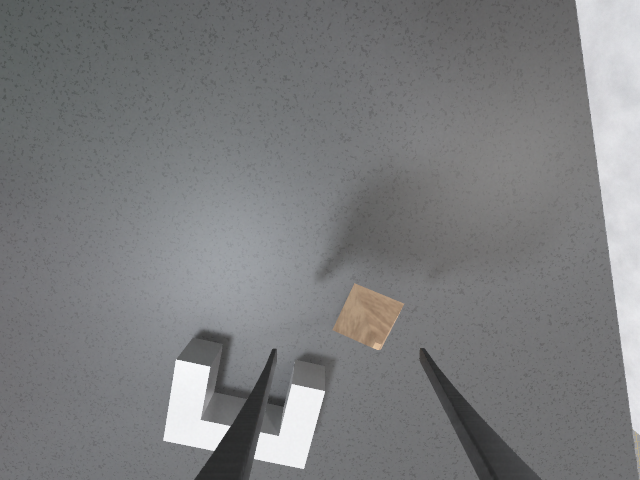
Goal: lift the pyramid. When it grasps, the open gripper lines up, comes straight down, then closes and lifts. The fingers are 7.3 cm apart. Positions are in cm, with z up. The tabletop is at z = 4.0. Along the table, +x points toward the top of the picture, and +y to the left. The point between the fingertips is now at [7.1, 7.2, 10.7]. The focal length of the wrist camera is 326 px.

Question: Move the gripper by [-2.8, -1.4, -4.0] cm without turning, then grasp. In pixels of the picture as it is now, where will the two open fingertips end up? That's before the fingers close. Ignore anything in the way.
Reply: [307, 359] and [420, 359]

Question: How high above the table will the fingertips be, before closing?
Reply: 2.7 cm

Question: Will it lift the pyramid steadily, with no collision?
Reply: No

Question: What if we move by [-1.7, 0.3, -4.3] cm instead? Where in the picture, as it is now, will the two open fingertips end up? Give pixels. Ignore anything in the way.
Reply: [281, 340] and [393, 340]

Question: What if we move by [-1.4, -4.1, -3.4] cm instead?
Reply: [350, 344] and [468, 343]

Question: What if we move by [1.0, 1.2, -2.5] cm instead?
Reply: [261, 314] and [387, 313]
